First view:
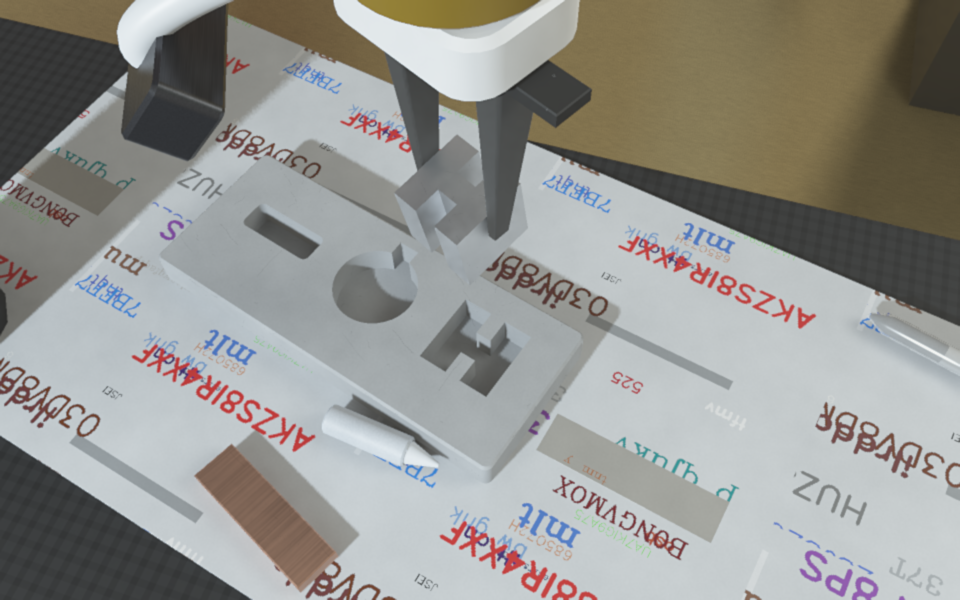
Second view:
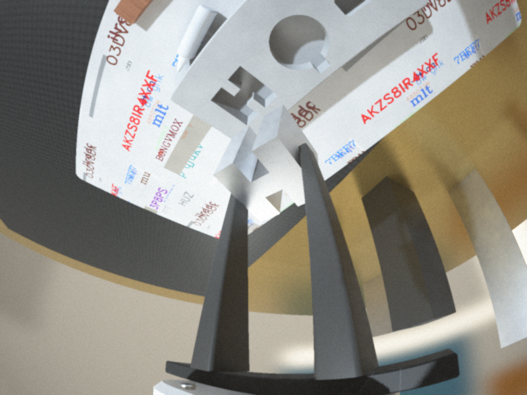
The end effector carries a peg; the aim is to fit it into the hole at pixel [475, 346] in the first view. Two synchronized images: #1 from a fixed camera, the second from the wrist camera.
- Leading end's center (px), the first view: (469, 231)
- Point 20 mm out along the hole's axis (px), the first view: (474, 326)
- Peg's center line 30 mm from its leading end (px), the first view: (459, 198)
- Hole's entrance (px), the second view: (243, 97)
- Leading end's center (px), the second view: (275, 144)
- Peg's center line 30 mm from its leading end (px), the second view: (269, 174)
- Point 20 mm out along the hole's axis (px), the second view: (241, 108)
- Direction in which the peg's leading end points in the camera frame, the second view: [0.14, -0.68, 0.72]
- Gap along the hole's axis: 0.0631 m
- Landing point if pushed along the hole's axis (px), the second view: (272, 98)
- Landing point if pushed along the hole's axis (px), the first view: (472, 305)

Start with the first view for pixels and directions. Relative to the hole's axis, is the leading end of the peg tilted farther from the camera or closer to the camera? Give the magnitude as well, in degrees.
Farther, 8 degrees

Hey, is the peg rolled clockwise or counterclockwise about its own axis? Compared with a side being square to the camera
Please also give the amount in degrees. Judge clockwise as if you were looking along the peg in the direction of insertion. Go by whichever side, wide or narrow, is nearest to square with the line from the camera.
Counterclockwise, 31 degrees

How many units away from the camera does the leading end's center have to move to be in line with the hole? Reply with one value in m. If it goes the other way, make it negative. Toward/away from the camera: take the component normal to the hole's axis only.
-0.0234

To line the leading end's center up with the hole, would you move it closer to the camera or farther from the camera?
Closer

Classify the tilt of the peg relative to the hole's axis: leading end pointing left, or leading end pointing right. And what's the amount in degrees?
Right, 7 degrees

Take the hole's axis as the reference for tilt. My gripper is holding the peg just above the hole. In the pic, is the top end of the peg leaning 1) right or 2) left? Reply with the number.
2

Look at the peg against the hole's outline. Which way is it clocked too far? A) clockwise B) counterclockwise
A

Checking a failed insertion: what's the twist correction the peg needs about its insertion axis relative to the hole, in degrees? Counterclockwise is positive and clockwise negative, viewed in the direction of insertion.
11°

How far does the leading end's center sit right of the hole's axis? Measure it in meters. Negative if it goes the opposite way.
-0.0007
